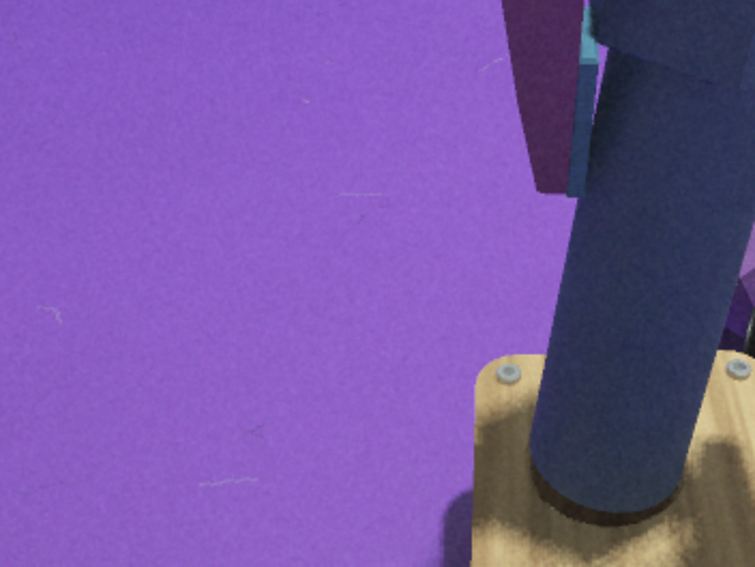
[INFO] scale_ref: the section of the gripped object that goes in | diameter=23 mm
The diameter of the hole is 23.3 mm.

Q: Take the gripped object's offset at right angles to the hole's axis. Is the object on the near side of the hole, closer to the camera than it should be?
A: Yes
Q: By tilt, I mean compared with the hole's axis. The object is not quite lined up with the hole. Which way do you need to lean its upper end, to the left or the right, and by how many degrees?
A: To the left, 7.4°
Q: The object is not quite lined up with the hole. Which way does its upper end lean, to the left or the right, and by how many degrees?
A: To the right, 7.4°
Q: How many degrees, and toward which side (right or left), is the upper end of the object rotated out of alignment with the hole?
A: 7.4° to the right
